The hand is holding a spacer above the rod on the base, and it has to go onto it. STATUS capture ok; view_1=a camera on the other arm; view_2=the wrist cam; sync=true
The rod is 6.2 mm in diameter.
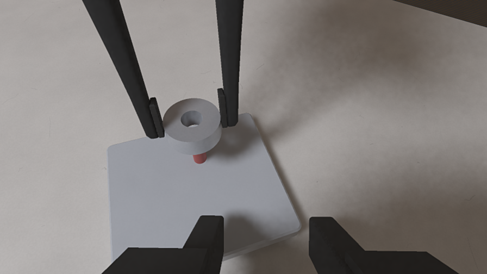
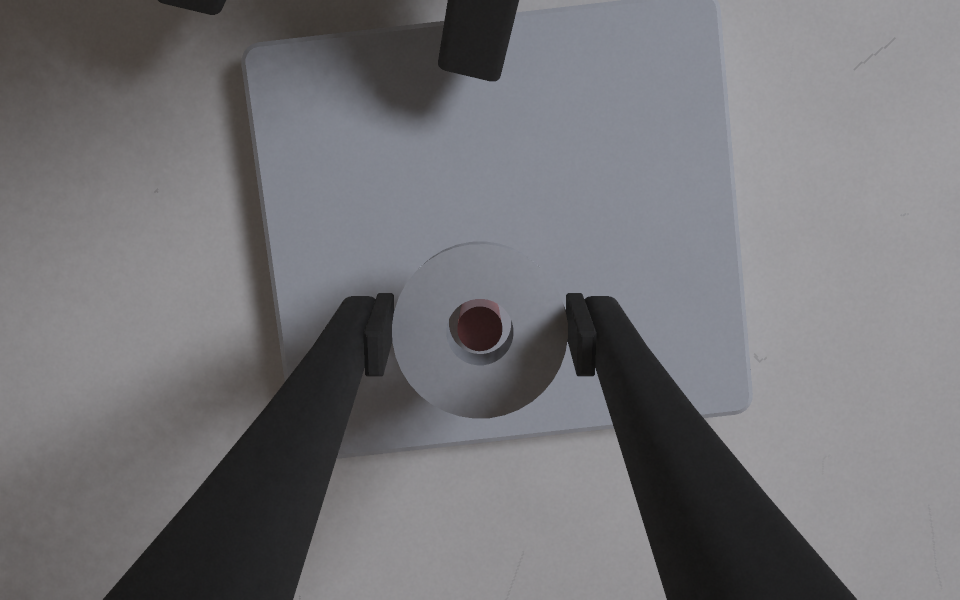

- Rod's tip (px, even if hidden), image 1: (194, 133)
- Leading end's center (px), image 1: (194, 132)
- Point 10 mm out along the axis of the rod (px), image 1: (191, 117)
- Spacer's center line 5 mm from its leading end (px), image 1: (193, 125)
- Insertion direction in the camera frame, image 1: [-0.02, 0.60, 0.80]
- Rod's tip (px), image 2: (479, 328)
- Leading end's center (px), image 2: (480, 323)
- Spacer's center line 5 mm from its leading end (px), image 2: (480, 328)
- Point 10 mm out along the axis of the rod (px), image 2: (479, 339)
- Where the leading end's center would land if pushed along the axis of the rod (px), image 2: (480, 321)
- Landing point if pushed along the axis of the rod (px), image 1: (195, 134)
